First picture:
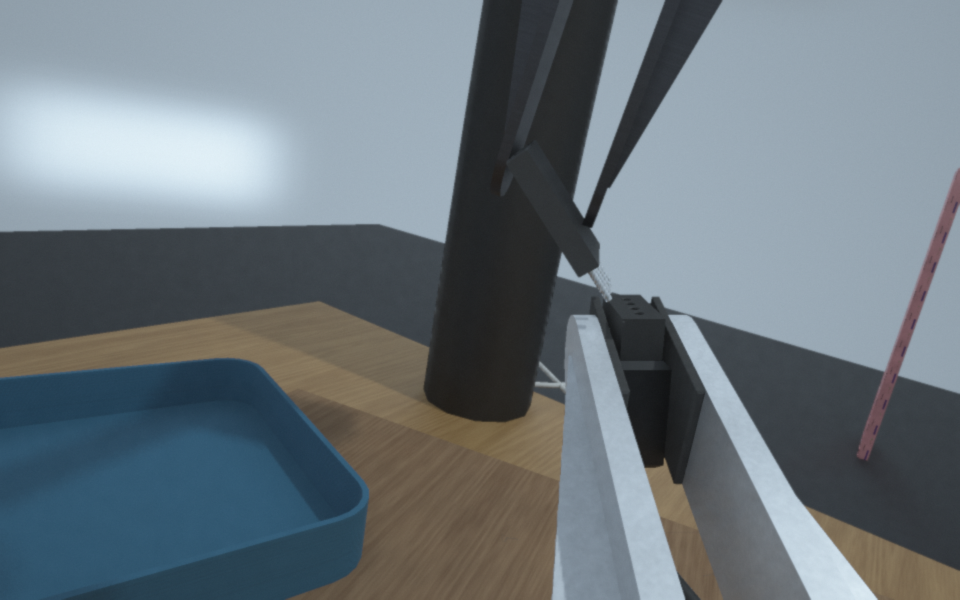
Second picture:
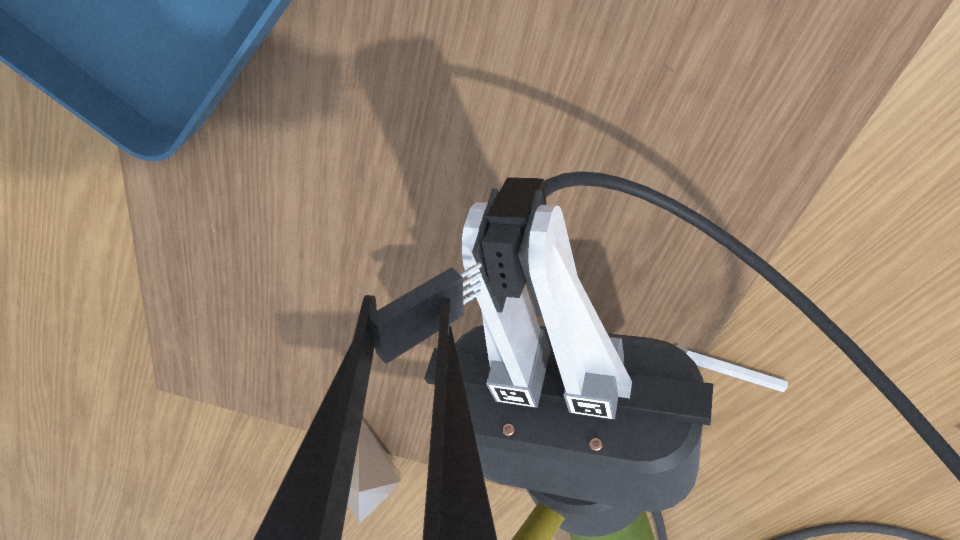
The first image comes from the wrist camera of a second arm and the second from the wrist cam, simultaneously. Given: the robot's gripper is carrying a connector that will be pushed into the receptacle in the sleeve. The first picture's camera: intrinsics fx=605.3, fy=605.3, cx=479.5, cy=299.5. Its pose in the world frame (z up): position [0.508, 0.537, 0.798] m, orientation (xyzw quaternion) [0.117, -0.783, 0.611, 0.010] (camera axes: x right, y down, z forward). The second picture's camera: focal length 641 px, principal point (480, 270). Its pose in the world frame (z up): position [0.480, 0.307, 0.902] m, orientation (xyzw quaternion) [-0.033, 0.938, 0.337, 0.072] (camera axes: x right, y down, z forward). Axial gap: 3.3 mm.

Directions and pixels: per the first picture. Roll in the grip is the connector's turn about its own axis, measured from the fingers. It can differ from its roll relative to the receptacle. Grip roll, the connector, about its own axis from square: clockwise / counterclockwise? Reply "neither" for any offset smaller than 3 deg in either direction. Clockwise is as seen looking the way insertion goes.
Counterclockwise
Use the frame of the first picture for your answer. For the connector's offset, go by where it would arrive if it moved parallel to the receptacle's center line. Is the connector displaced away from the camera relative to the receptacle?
No
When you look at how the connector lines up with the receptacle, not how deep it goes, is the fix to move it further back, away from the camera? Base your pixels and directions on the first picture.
Yes
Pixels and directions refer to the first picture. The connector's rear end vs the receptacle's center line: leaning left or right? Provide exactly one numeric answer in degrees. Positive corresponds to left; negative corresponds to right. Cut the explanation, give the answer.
33
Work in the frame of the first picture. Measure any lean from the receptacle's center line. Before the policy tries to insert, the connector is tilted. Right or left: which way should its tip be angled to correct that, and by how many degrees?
Left, 33 degrees
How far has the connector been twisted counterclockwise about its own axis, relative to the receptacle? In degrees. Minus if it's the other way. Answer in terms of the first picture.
-13
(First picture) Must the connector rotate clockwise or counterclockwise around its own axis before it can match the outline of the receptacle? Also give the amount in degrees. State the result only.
Counterclockwise, 13 deg
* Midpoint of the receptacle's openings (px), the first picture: (632, 305)
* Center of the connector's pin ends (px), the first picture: (608, 290)
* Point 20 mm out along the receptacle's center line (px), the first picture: (638, 205)
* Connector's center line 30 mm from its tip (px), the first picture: (527, 161)
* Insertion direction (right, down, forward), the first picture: [0.00, 0.97, 0.26]
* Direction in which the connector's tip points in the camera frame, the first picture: [0.55, 0.81, 0.20]
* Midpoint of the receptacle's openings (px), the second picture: (501, 270)
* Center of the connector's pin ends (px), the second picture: (480, 278)
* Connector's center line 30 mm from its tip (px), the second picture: (384, 336)
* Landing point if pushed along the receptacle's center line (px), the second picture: (483, 270)
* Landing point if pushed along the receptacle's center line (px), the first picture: (607, 306)
